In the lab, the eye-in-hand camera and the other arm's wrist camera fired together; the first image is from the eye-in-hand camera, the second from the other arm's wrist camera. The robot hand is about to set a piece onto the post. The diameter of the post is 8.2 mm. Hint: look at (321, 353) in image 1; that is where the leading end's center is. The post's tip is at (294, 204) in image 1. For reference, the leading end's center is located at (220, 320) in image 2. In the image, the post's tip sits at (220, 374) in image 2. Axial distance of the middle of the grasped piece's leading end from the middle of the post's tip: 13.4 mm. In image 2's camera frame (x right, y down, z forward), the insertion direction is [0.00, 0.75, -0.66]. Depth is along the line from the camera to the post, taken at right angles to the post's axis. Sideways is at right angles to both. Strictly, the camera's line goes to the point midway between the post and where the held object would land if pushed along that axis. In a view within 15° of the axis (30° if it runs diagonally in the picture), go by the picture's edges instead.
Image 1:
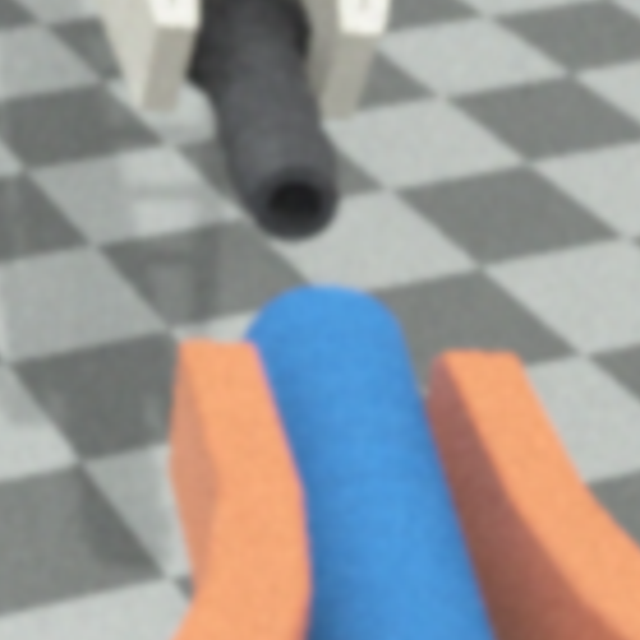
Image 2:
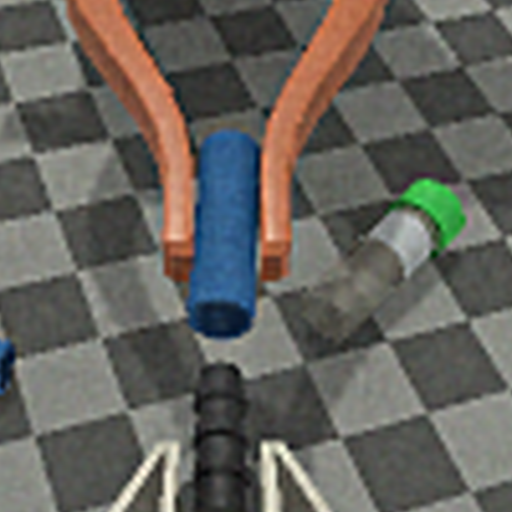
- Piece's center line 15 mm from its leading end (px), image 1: (353, 487)
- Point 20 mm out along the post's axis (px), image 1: (345, 364)
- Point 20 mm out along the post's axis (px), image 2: (220, 274)
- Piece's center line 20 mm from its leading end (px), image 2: (225, 228)
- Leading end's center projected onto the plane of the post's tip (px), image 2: (220, 388)
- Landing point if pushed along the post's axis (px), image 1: (288, 247)
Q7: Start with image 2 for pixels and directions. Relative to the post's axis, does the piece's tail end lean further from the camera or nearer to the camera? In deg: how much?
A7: Nearer, 1 deg
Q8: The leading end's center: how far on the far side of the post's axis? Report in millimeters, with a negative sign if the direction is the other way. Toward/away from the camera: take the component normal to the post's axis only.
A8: 3.5
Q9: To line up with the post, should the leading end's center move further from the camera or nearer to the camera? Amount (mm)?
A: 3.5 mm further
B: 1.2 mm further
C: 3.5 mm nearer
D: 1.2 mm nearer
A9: C
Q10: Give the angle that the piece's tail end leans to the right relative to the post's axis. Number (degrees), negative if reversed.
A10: 3
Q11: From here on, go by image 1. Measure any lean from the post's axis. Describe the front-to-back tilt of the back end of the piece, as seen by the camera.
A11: Leaning toward the camera
